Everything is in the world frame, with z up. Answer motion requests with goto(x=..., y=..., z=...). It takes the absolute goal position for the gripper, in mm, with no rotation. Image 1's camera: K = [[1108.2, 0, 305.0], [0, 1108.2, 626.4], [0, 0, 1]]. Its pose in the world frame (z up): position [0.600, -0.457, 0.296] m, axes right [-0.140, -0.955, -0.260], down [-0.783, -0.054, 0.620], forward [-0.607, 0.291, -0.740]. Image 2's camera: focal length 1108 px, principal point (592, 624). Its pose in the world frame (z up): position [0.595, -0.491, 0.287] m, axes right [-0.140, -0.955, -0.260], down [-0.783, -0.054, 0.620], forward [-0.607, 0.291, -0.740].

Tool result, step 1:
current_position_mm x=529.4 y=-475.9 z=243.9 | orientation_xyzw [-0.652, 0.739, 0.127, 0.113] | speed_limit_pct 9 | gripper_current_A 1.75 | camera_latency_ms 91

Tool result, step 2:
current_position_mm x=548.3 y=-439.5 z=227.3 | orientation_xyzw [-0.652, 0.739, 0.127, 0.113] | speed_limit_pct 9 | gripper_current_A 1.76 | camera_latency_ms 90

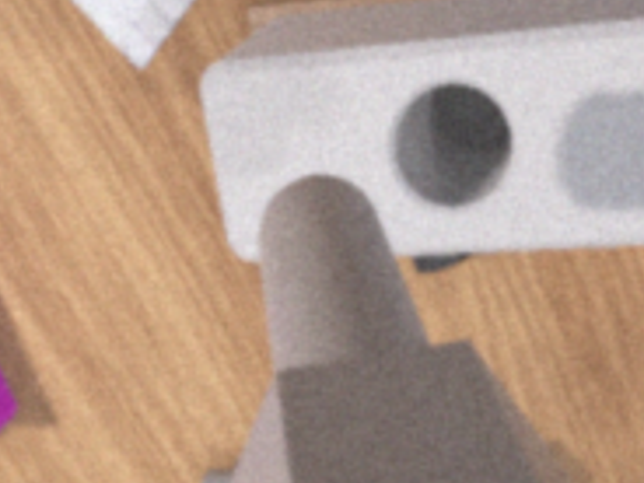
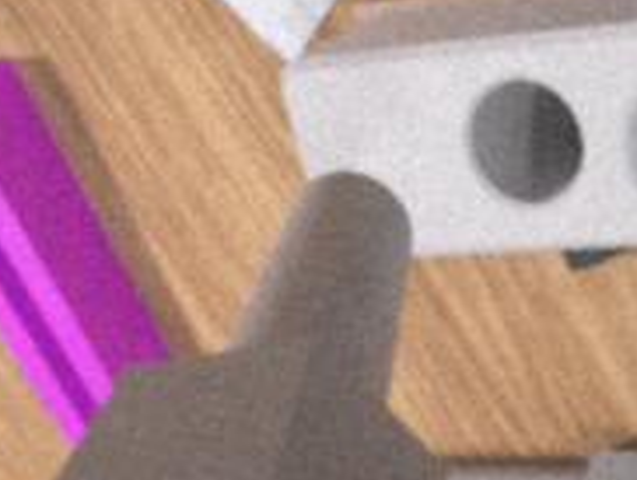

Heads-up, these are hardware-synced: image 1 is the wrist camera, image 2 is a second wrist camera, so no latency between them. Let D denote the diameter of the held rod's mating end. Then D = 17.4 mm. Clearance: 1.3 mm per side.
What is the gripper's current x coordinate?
548.3 mm
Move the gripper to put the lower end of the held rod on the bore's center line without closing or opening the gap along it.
goto(x=546.8, y=-451.0, z=227.3)
